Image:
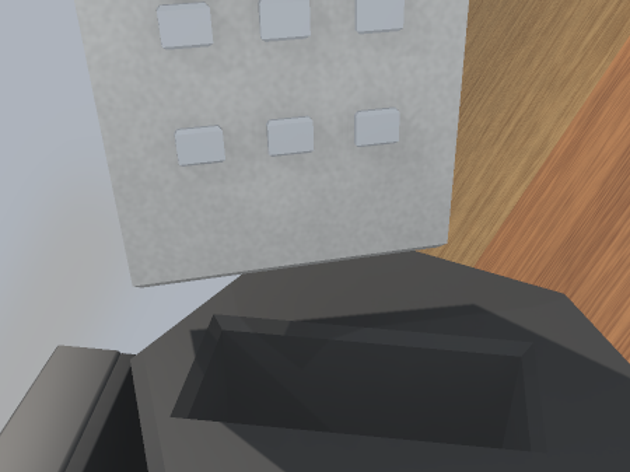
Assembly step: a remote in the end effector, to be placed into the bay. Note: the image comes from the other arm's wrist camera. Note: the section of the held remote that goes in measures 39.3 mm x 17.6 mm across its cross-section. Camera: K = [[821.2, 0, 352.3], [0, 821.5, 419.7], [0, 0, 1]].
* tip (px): (282, 236)
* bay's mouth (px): (364, 377)
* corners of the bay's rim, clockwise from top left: (221, 320), (523, 347), (533, 443), (185, 410)
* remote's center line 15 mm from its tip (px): (275, 123)
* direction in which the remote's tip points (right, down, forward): [0.00, 0.75, 0.66]
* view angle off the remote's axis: 61.1°
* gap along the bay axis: 12.1 mm
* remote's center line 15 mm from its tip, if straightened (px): (280, 121)
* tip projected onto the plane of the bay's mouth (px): (283, 314)
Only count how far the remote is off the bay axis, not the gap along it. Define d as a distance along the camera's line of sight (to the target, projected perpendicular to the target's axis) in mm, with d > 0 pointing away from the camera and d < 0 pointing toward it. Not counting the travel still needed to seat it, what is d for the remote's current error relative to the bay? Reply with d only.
14.1
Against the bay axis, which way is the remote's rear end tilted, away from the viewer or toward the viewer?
toward
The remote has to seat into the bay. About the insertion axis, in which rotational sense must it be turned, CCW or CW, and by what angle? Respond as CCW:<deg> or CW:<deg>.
CW:20.8
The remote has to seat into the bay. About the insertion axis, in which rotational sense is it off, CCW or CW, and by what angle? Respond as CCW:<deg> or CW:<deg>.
CCW:20.8
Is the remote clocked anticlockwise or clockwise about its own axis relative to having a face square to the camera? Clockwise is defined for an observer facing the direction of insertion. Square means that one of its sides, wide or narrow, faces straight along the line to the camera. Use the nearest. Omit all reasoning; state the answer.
anticlockwise
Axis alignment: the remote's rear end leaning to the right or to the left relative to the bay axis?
left
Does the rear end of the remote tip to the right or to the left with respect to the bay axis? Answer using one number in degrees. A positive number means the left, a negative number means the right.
2.2
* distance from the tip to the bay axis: 17.9 mm
